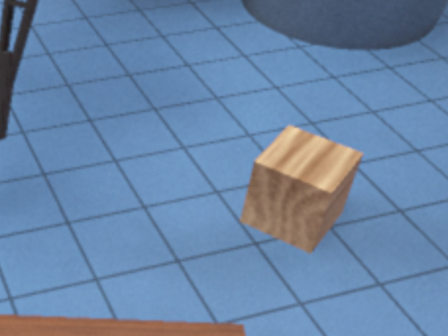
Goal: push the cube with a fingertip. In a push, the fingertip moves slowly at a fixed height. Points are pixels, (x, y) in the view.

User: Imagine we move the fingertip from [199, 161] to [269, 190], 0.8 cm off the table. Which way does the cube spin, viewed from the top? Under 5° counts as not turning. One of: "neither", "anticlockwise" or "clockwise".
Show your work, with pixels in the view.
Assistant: In the view, it goes mostly right.
The center of mass is at [299, 188]. Projected to the push's height, it's at [295, 201].
The push's line passes through the center of mass.
Pushing right, through the center of mass, slides it with almost no turn.
Answer: neither
